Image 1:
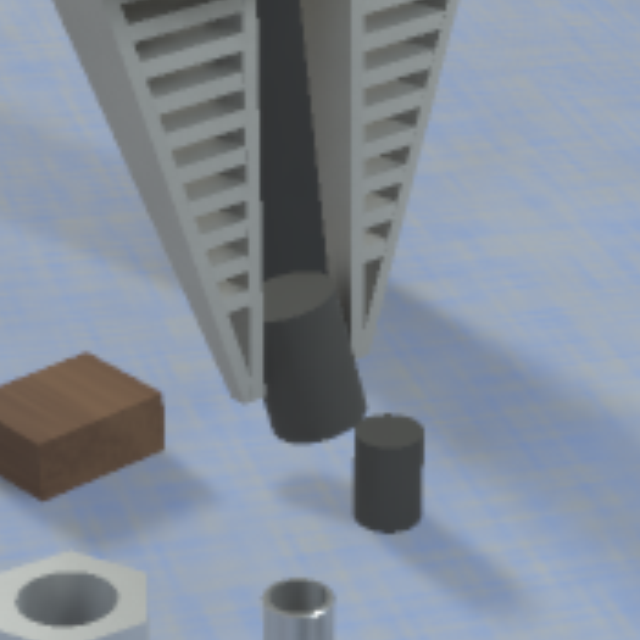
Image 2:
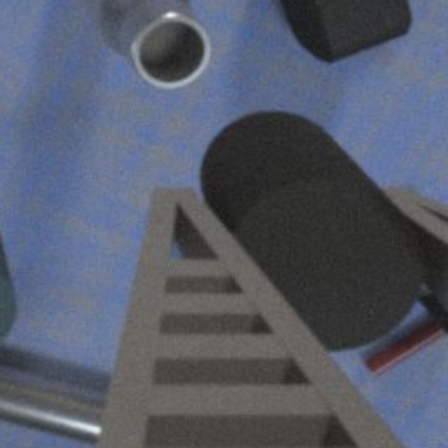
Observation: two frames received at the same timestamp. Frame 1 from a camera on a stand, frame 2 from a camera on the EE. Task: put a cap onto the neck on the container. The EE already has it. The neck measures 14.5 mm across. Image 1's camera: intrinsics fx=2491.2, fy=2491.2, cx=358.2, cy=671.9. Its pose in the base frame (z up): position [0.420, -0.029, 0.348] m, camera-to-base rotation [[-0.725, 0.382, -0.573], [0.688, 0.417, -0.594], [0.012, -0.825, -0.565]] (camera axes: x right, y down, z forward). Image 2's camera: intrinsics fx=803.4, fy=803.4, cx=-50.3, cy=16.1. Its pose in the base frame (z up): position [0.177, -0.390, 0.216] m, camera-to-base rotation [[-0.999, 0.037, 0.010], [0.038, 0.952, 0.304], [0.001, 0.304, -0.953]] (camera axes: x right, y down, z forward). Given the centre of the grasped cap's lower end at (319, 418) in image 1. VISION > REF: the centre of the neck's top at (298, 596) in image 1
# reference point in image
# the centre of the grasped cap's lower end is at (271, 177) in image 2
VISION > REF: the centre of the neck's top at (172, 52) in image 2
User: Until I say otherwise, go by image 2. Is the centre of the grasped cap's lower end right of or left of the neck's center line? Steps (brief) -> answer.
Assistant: Leading end at (271, 177), neck at (172, 52)
Gap along the axis ≈ 40.4 mm
Pushed straight on, it lands at (186, 67)
Its miss has a component of 16.2 px right
Scale that way ≈ 5.52 px/mm
Offset = 16.2 / 5.52 = 2.9 mm
=> right
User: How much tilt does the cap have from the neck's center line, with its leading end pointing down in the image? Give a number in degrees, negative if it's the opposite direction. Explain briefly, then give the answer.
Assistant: Leading end at (271, 177)
20 mm back along its center line: (309, 240)
If it were straight, that would be at (341, 268)
The difference has a component of 24.7 px up in the image
At about 7.97 px/mm, that's 24.7 / 7.97 = 3.1 mm
Its back end leans asin(3.1 / 20) = 9° that way, so its leading end points down in the image
=> 9
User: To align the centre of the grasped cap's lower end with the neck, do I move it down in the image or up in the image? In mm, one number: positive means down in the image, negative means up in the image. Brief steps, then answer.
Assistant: Leading end at (271, 177), neck at (172, 52)
Gap along the axis ≈ 40.4 mm
Pushed straight on, it lands at (186, 67)
Its miss has a component of 15.5 px down in the image
Scale that way ≈ 5.19 px/mm
Offset = 15.5 / 5.19 = 3.0 mm
=> -3.0
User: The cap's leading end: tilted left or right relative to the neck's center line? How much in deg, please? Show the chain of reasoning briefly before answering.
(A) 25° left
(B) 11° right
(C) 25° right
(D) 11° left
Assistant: Leading end at (271, 177)
20 mm back along its center line: (309, 240)
If it were straight, that would be at (341, 268)
The difference has a component of 33.9 px left
At about 9.11 px/mm, that's 33.9 / 9.11 = 3.7 mm
Its back end leans asin(3.7 / 20) = 11° that way, so its leading end points right
=> B
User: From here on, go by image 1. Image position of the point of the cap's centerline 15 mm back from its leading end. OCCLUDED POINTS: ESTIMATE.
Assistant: (300, 350)
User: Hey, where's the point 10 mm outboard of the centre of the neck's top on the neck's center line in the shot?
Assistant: (298, 553)
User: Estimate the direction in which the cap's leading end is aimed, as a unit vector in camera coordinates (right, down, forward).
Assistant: [0.23, 0.80, 0.56]
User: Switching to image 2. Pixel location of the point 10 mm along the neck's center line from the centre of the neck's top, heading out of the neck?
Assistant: (187, 72)
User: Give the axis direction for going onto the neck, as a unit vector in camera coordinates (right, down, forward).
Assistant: [0.00, -0.30, 0.95]
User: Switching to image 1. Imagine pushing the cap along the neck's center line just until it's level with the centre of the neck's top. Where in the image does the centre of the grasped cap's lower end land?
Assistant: (319, 597)
